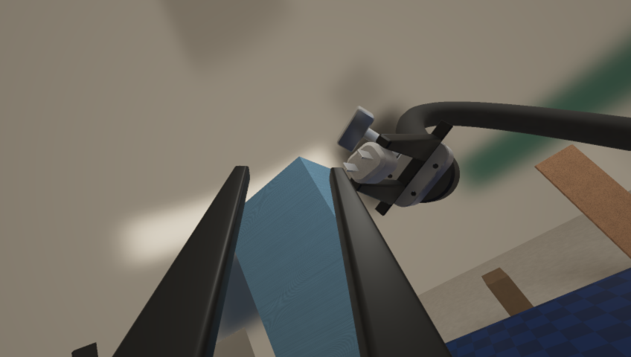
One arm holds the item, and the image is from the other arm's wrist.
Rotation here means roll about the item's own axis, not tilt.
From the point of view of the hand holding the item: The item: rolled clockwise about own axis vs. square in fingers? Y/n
No

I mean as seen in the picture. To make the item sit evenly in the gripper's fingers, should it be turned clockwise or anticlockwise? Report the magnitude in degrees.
17° anticlockwise

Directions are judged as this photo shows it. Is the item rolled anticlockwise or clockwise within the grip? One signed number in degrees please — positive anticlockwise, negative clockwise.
-17

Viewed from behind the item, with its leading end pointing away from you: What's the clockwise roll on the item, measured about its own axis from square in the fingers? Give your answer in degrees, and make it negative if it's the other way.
-17
